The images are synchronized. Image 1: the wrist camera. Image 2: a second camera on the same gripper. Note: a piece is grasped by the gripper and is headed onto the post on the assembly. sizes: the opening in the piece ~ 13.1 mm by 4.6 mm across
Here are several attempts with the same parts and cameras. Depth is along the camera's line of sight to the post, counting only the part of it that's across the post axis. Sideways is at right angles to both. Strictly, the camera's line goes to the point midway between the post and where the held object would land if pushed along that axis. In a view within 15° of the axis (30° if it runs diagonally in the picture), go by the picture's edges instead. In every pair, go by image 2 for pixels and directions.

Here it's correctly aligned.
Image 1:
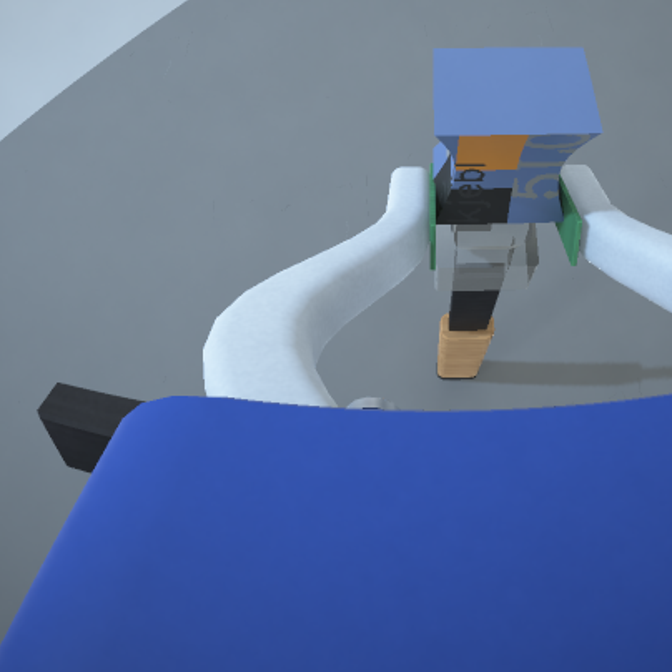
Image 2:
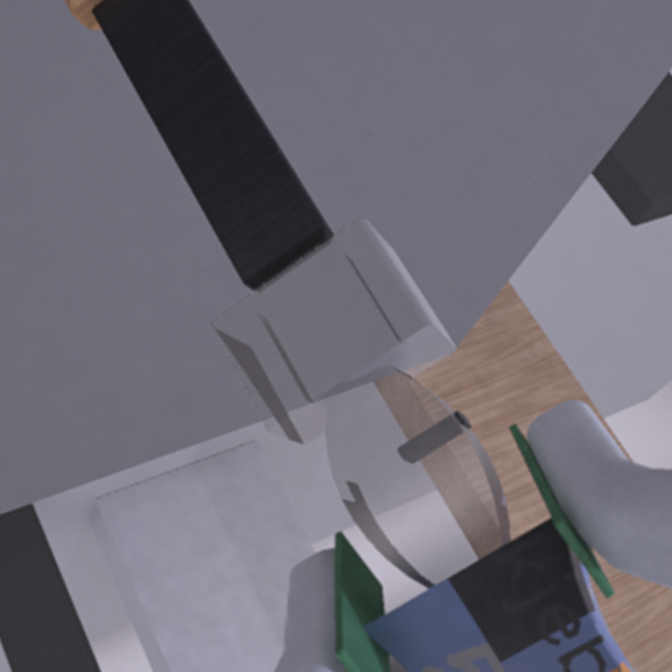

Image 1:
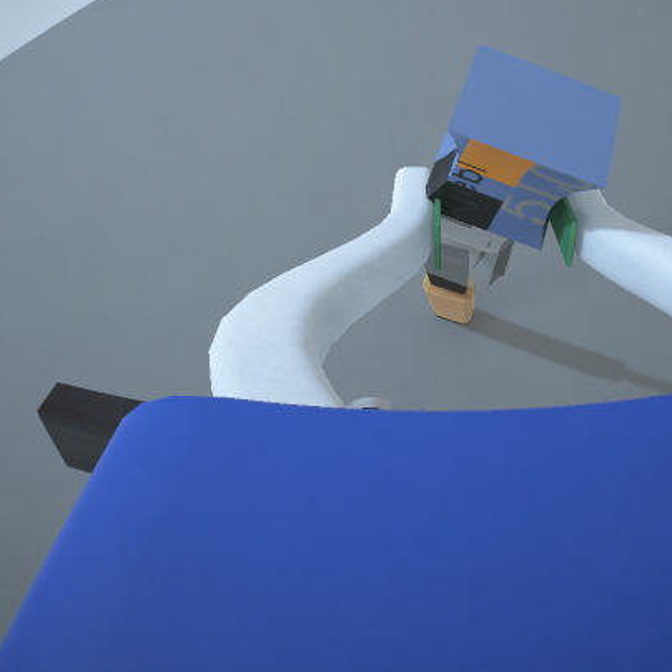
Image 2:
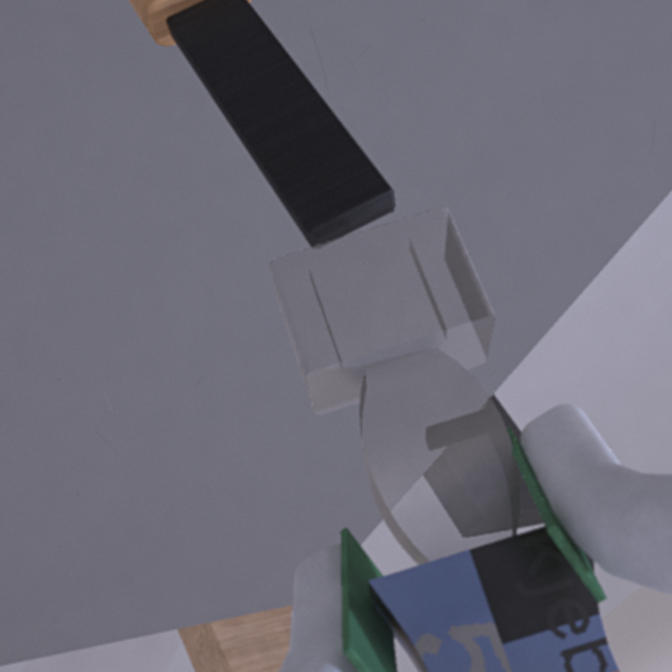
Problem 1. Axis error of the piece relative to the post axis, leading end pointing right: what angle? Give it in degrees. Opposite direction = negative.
12

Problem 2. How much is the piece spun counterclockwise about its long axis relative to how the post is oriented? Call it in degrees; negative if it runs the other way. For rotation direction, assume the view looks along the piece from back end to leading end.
-1

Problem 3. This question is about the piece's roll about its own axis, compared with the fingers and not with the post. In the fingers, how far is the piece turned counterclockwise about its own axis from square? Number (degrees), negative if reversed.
-19

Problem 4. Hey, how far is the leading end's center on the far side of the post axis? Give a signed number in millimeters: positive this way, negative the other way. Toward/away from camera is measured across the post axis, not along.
-2.0

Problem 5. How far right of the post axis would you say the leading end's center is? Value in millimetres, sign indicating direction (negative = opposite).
-2.2

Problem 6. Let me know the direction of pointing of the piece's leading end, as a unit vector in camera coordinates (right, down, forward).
[-0.27, -0.86, 0.43]

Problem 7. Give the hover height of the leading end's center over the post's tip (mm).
6.3 mm

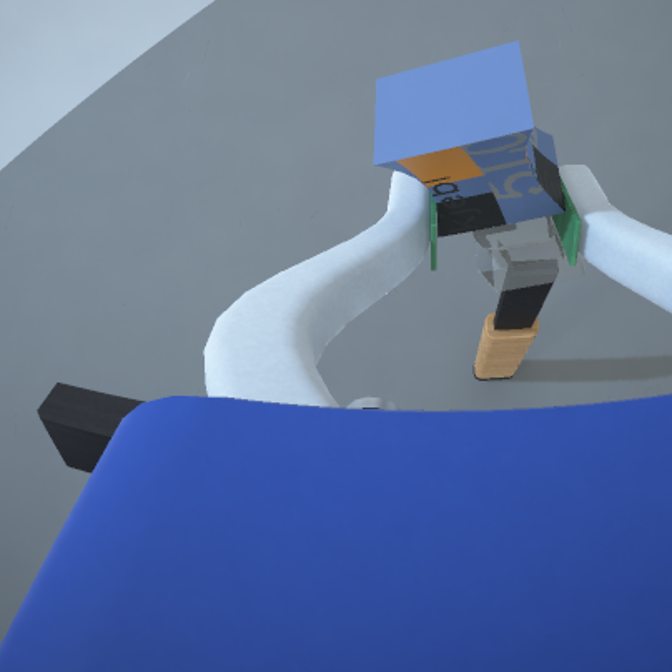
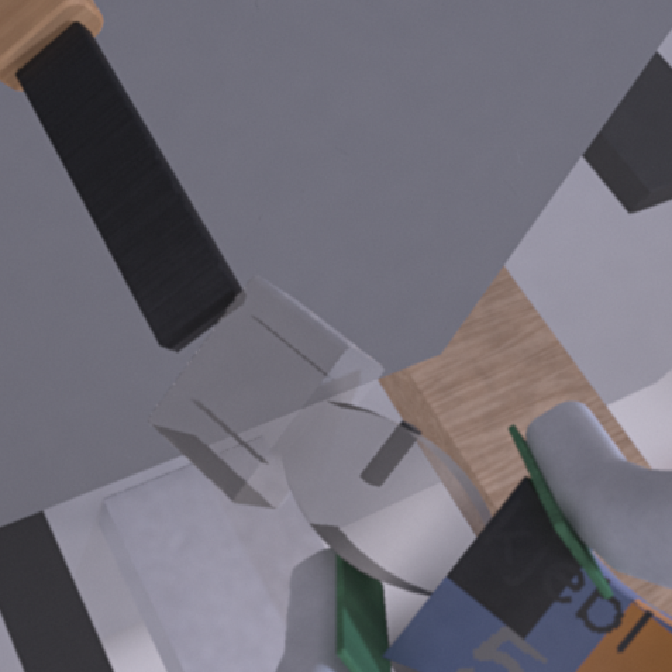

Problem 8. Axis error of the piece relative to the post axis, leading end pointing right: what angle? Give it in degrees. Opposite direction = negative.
-18

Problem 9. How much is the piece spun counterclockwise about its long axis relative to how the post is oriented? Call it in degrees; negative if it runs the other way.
0

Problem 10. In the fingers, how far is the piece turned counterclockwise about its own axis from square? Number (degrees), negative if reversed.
2

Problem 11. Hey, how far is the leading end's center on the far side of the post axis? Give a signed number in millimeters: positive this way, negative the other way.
0.0

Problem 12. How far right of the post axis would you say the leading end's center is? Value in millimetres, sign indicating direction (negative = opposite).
0.0

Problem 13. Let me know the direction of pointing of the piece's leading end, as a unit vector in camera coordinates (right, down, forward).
[-0.69, -0.57, 0.44]

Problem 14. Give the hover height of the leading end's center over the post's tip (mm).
5.1 mm

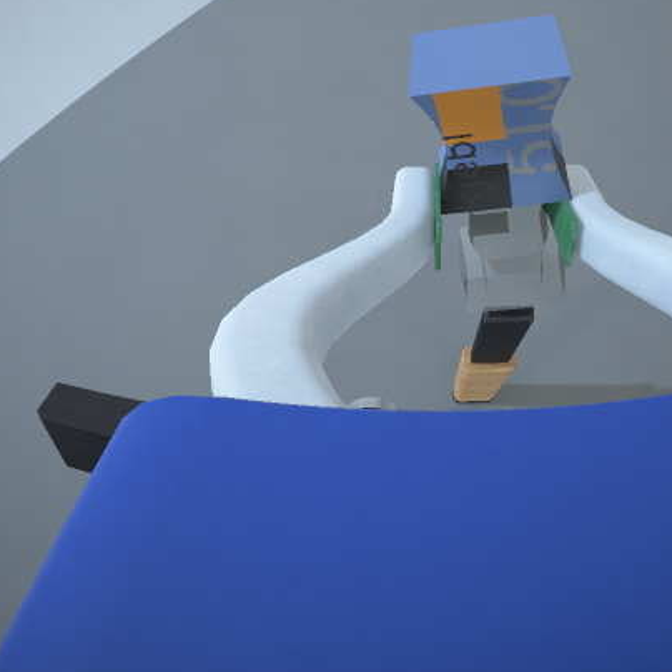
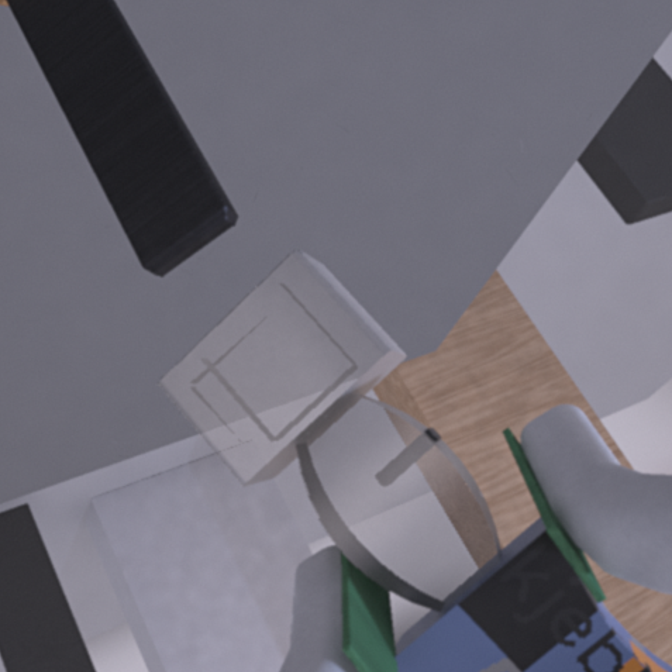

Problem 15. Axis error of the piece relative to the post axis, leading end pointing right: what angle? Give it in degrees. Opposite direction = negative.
-12

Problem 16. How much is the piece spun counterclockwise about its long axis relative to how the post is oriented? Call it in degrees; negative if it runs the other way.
0

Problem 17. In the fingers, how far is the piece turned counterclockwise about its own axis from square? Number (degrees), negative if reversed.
-1

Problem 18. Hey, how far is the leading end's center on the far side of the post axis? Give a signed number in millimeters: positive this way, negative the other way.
4.3

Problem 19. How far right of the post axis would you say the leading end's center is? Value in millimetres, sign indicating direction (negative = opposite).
0.9

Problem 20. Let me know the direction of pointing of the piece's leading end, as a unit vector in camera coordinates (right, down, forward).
[-0.64, -0.73, 0.22]

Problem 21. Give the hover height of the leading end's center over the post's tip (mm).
9.4 mm

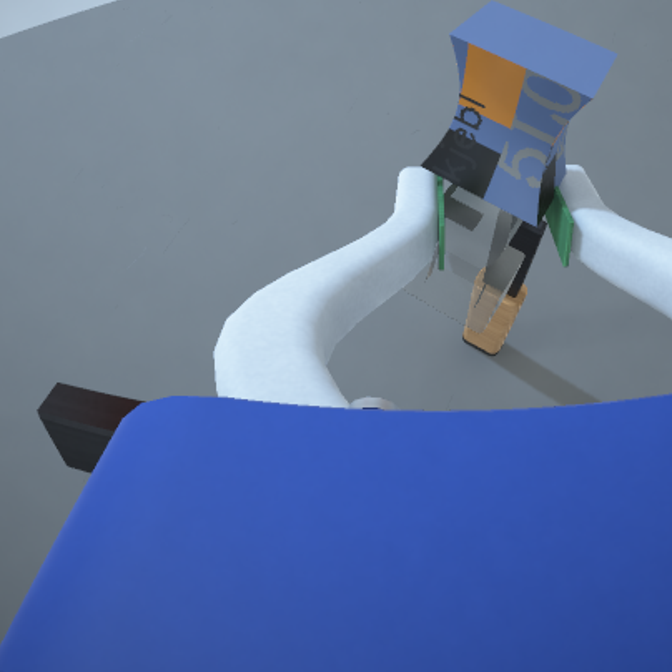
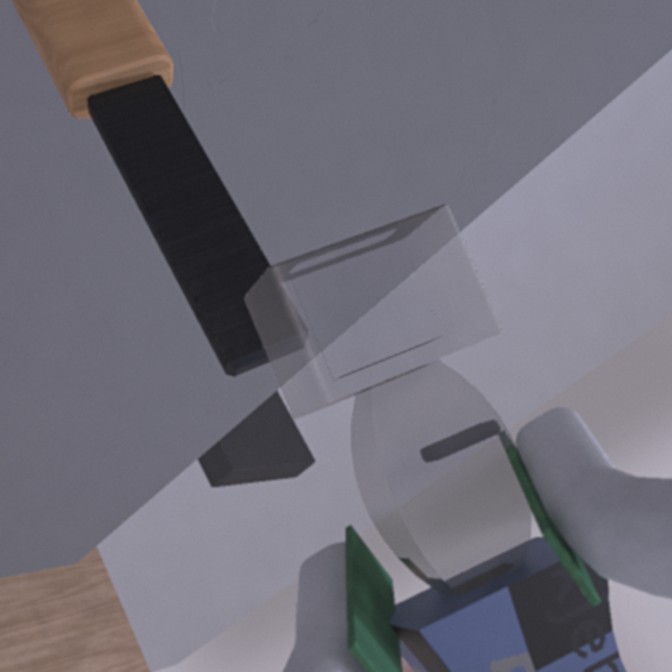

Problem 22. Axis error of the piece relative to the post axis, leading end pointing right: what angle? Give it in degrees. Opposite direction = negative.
7

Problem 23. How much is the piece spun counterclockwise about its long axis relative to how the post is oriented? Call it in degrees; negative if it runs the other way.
0

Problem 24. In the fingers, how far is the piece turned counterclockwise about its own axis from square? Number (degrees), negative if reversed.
-30

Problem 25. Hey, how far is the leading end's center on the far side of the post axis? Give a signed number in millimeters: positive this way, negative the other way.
-23.6

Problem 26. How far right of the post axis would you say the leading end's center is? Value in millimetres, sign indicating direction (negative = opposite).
14.6

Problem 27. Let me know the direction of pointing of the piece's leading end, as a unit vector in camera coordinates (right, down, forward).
[-0.38, -0.92, 0.09]

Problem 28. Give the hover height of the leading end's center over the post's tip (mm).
2.4 mm
